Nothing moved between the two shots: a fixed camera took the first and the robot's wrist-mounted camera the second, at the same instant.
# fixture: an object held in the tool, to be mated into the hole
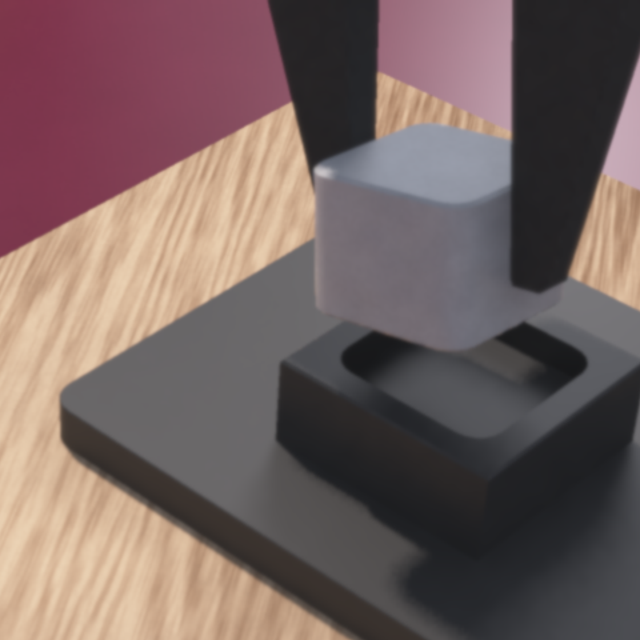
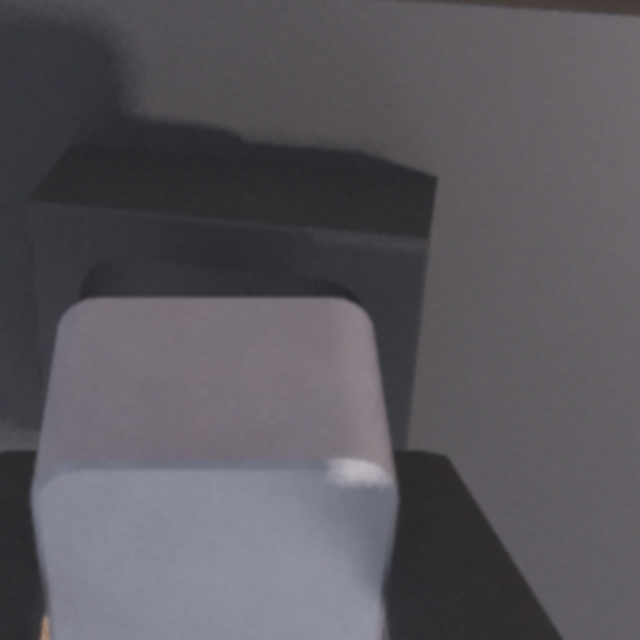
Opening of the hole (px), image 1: (464, 360)
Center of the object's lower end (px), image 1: (439, 303)
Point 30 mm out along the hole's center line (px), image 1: (486, 179)
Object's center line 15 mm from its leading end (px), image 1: (440, 200)
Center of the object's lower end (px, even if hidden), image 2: (215, 416)
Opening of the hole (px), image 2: (219, 394)
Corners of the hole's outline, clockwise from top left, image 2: (77, 253), (370, 283), (349, 523), (89, 489)
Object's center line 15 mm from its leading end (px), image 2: (215, 539)
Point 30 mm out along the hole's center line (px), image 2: (145, 595)
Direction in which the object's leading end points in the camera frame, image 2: [0.00, -0.64, 0.77]
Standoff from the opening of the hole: 11.3 mm
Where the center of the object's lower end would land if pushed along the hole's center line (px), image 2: (239, 352)
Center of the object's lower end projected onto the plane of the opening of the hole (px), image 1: (431, 369)

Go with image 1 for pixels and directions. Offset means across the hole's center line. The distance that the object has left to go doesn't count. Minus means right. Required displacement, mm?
-4.3 mm

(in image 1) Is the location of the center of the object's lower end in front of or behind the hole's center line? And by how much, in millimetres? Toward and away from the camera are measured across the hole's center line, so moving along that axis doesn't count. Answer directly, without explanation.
In front, 3.1 mm

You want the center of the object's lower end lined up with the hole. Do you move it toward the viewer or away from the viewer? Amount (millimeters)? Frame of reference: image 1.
Away, 3.1 mm

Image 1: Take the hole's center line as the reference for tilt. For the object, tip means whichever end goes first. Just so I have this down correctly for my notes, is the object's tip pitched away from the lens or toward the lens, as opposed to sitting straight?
Toward

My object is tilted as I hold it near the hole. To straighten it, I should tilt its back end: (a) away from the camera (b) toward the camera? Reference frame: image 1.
b

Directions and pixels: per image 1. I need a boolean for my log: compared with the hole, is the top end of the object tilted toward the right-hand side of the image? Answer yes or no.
no

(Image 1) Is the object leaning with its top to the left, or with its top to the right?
Top to the left

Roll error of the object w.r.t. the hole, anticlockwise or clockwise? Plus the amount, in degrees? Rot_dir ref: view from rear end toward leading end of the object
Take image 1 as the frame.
0°

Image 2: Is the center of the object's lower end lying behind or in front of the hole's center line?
In front
